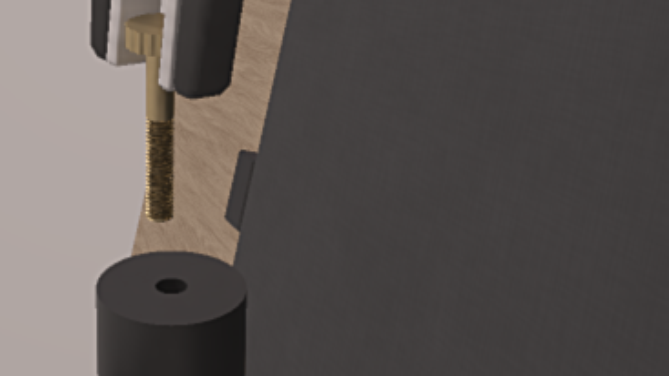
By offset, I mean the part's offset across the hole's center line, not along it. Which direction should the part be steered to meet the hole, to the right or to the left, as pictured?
It should be steered to the right.

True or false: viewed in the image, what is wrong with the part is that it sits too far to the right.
False

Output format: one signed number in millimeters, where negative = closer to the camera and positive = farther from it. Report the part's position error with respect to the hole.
-5.9

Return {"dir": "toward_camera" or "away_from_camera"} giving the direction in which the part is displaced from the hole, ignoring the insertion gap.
{"dir": "toward_camera"}

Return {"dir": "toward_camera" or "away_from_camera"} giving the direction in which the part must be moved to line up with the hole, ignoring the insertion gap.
{"dir": "away_from_camera"}
